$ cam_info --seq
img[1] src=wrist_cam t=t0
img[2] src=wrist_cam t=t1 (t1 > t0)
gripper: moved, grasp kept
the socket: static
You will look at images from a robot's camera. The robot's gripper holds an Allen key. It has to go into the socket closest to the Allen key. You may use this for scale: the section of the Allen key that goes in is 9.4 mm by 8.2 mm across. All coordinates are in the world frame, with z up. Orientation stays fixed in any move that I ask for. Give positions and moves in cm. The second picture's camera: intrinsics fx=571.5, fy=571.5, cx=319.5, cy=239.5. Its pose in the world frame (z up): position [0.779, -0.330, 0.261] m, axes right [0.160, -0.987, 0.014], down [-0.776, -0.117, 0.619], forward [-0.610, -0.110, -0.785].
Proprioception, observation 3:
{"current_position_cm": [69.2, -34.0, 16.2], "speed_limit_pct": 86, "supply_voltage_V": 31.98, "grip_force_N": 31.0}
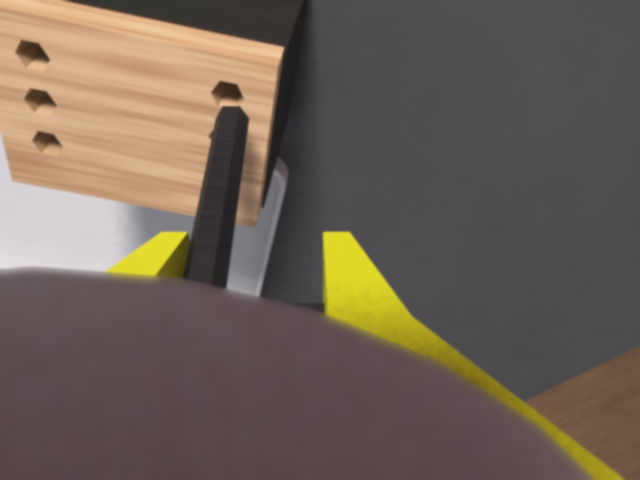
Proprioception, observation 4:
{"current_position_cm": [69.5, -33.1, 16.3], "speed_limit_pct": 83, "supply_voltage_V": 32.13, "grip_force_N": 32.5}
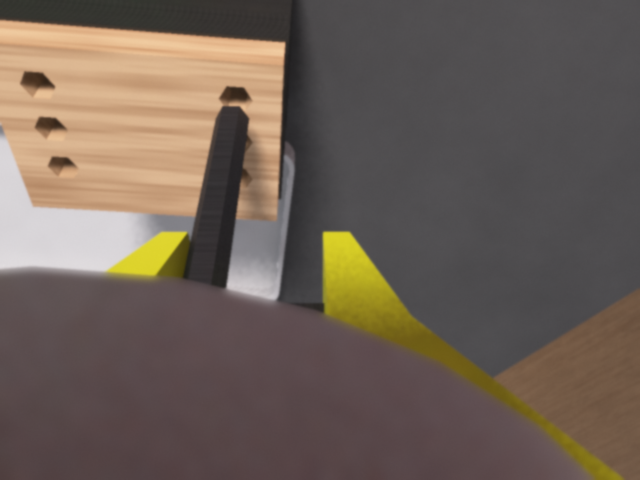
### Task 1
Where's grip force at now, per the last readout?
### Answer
32.5 N
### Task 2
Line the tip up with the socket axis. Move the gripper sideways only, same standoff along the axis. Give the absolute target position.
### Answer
[69.5, -33.1, 16.3]
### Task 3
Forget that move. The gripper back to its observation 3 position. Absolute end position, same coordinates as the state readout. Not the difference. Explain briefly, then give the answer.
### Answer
Now at [69.5, -33.1, 16.3]
Move by [-0.3, -0.9, -0.1]
x: 69.5 - 0.3 = 69.2
y: -33.1 - 0.9 = -34.0
z: 16.3 - 0.1 = 16.2
Answer: [69.2, -34.0, 16.2]
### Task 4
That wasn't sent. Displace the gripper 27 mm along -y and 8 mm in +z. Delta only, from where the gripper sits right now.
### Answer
[0.0, -2.7, 0.8]
